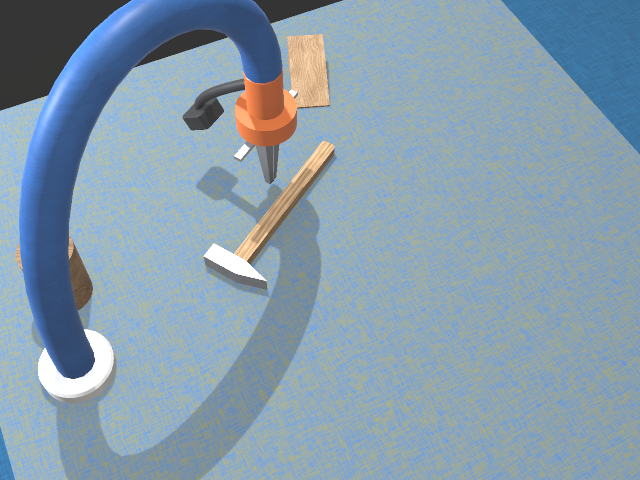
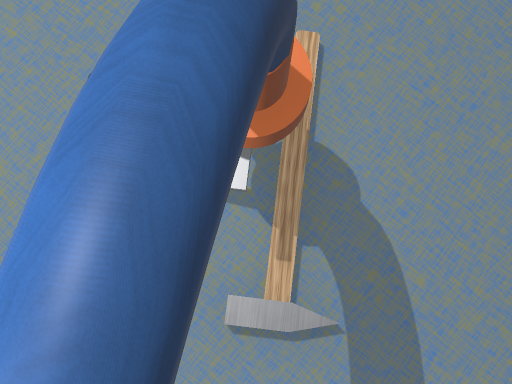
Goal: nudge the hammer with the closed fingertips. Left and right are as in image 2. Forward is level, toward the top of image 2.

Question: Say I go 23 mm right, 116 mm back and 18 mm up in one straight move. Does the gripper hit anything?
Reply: No.
